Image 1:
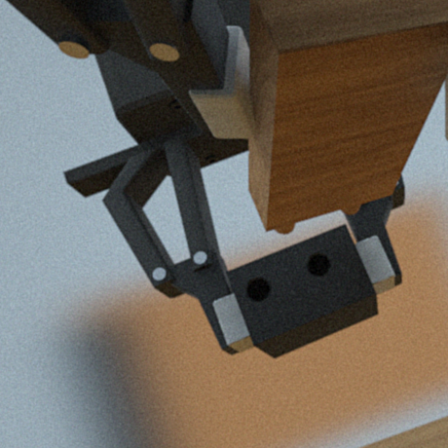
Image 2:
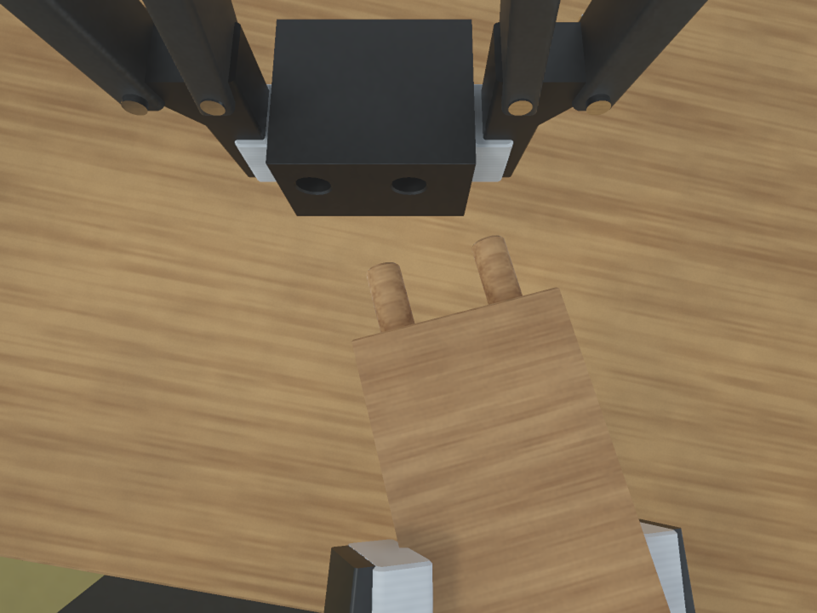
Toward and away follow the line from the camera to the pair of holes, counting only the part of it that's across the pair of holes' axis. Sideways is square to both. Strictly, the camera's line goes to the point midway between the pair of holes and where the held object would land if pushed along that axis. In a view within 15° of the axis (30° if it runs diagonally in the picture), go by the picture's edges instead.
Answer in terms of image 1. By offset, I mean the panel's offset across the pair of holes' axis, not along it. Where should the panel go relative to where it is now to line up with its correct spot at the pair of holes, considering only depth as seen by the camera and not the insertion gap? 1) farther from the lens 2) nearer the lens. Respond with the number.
2

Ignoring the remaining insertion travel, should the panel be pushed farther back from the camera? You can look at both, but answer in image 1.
No.

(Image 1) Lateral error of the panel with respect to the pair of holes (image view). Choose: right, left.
Right

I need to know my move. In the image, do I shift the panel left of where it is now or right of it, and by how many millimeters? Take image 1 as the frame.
Left of it, 16.8 mm

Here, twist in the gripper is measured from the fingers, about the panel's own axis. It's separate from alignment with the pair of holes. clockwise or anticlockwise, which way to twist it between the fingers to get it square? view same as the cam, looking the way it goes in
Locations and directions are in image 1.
clockwise

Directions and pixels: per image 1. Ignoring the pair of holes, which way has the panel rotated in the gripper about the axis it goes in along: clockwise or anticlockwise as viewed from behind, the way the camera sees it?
anticlockwise

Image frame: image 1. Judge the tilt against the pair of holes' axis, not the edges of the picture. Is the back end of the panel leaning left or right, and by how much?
Right, 15°

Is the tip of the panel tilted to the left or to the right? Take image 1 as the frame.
The tip is tilted to the left.

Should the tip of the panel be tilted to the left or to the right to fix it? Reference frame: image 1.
The tip should be tilted to the right.
